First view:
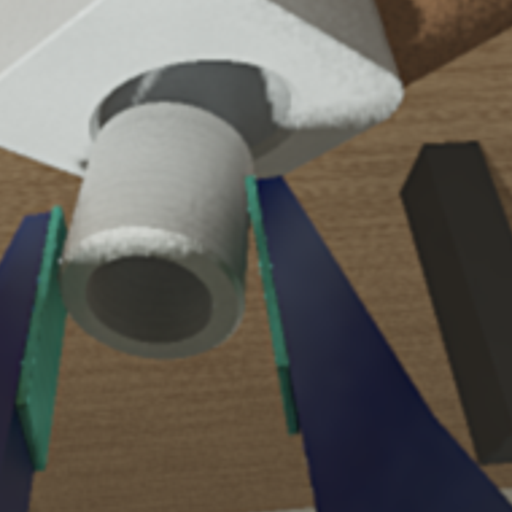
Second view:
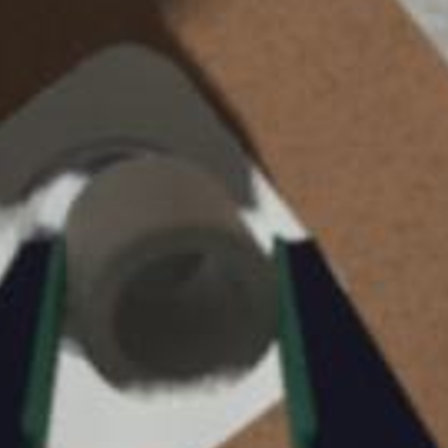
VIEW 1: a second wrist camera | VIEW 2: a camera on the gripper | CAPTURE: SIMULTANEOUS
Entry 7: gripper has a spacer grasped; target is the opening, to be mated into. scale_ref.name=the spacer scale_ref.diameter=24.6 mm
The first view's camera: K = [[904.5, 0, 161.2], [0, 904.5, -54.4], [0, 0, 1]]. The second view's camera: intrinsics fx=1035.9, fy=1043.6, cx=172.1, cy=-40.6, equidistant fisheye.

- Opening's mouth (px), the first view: (196, 122)
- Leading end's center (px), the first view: (172, 166)
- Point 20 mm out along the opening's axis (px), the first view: (212, 246)
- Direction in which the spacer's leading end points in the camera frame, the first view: [0.13, -0.49, 0.86]
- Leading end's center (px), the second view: (150, 240)
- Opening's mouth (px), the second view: (118, 252)
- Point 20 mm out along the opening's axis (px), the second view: (111, 262)
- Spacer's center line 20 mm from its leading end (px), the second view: (176, 301)
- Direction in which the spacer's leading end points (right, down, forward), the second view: [-0.18, -0.12, 0.98]
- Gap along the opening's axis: 5.6 mm
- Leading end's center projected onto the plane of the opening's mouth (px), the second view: (150, 238)
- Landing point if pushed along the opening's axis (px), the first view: (168, 134)

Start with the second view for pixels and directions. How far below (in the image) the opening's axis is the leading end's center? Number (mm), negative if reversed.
-2.1

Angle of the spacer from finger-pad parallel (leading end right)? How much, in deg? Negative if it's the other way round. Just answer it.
-10

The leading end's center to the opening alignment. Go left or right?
Left

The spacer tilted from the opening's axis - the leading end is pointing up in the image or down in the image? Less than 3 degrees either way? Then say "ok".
Up
